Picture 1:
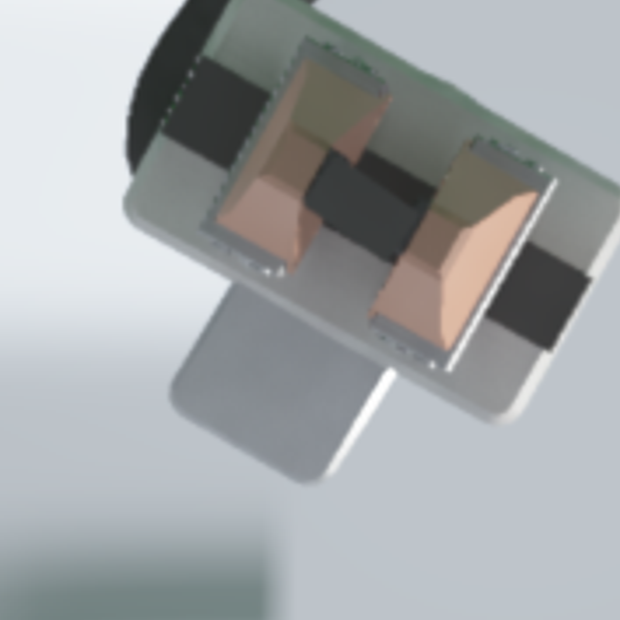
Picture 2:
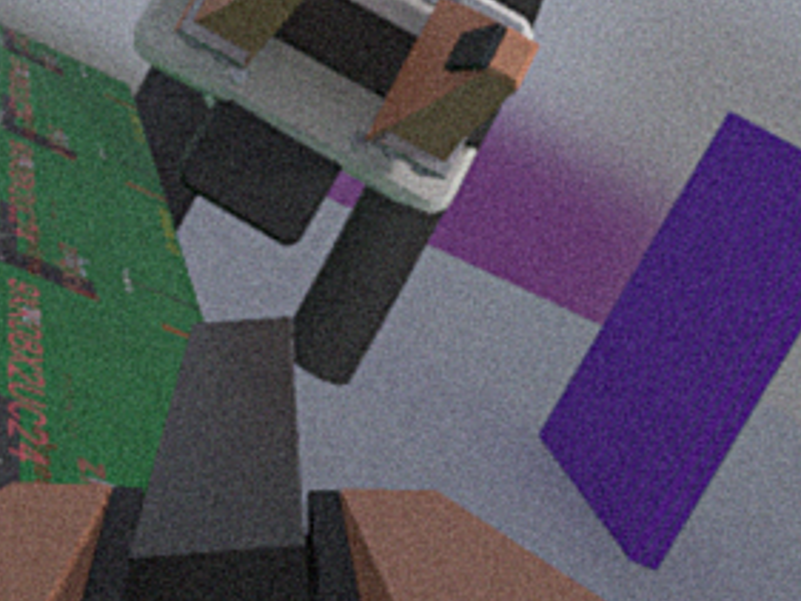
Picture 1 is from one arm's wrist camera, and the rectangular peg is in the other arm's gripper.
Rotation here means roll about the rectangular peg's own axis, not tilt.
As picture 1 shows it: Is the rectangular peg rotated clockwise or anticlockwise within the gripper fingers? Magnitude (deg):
Clockwise, 6°
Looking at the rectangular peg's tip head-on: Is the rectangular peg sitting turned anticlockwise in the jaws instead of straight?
No
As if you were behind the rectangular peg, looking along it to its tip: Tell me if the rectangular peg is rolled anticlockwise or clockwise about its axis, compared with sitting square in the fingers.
Anticlockwise
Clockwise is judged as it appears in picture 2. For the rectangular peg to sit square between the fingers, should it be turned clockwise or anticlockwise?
Clockwise
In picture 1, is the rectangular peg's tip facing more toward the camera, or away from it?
Toward
